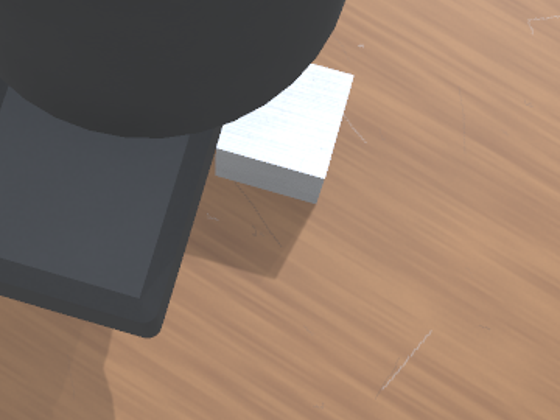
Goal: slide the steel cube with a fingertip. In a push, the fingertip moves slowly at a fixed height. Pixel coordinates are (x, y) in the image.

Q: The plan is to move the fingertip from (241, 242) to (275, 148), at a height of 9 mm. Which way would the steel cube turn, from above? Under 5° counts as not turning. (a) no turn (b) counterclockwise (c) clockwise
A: a
